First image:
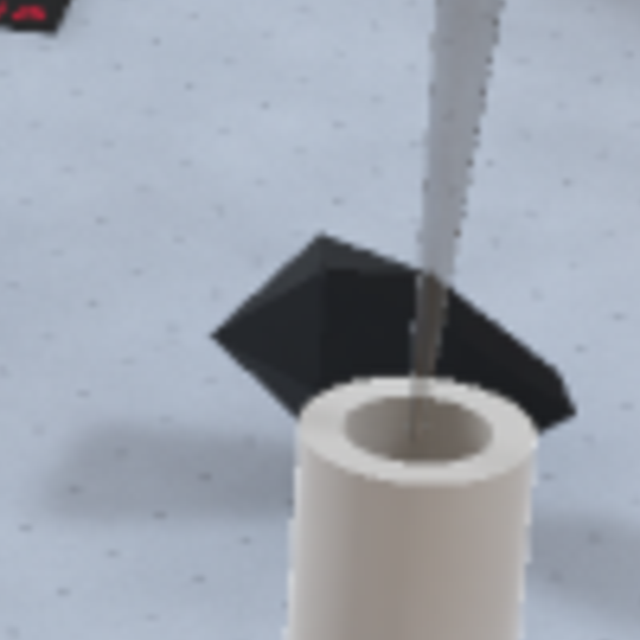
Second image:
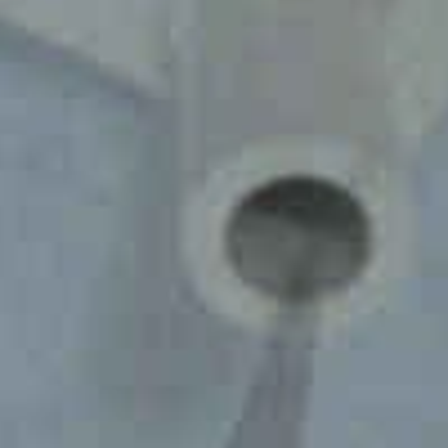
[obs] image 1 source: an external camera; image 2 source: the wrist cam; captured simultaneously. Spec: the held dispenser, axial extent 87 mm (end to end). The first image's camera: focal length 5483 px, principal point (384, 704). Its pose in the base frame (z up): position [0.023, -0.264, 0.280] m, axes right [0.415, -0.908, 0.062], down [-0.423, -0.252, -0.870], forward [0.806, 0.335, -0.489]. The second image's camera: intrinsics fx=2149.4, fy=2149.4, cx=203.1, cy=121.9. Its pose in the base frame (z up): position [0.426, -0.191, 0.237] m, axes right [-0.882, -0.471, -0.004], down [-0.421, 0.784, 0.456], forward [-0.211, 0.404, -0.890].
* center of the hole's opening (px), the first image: (417, 429)
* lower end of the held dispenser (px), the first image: (414, 436)
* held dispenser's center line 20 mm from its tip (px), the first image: (445, 188)
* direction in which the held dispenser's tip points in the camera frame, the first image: [-0.12, 0.94, 0.33]
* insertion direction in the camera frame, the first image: [-0.06, 0.87, 0.49]
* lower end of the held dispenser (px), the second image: (319, 246)
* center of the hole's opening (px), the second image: (298, 240)
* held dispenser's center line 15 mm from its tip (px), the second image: (295, 336)
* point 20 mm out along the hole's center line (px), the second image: (308, 382)
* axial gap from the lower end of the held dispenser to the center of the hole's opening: 0 mm
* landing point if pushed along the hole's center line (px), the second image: (319, 244)
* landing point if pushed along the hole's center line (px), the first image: (414, 439)
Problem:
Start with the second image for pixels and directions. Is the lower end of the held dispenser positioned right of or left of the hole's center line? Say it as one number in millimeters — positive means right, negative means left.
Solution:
2
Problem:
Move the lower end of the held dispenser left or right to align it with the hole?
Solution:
left
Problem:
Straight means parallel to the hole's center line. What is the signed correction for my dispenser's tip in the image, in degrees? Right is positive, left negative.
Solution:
-9°
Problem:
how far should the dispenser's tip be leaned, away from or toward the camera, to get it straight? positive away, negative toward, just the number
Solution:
-5°
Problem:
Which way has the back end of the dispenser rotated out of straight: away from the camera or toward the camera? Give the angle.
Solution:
Toward the camera, 5°
